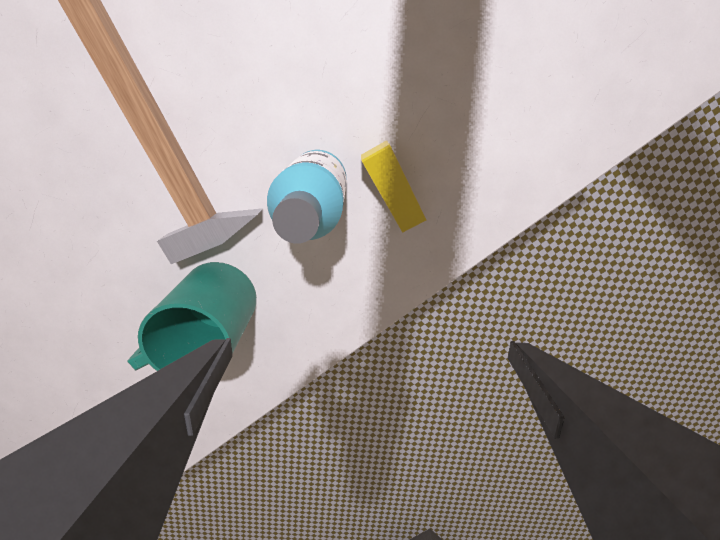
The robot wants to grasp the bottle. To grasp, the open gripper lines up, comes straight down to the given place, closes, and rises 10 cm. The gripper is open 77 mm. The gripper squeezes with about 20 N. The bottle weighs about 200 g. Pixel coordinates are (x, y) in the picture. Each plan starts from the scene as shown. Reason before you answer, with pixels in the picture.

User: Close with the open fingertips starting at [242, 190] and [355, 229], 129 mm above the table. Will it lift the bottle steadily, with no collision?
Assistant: Way in: clear.
The fingers overlap it by 24 mm from their tips.
Width at the pads: 27 mm
Once gripped, the pads press on it head-on.
Weight: about 200 g
Center of mass: [311, 192], 1 mm horizontally from the middle of where it's gripped
The pads can hold that.
Answer: Yes

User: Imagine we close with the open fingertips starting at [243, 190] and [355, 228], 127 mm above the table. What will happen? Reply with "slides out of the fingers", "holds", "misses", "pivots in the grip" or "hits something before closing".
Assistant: Way in: clear.
The fingers overlap it by 27 mm from their tips.
Width at the pads: 29 mm
Once gripped, the pads press on it about 30° from head-on.
Weight: about 200 g
Center of mass: [311, 192], 1 mm horizontally from the middle of where it's gripped
The pads can hold that.
Answer: holds

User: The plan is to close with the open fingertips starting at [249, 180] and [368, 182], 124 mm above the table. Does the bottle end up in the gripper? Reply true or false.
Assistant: Way in: clear.
The fingers overlap it by 1 mm from their tips.
They only catch its edge, so the first finger pushes it aside.
Answer: false

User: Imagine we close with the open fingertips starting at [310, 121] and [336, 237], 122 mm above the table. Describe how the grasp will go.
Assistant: Way in: clear.
The fingers overlap it by 4 mm from their tips.
They only catch its edge, so the first finger pushes it aside.
Answer: A finger catches its edge, and pushes it aside.
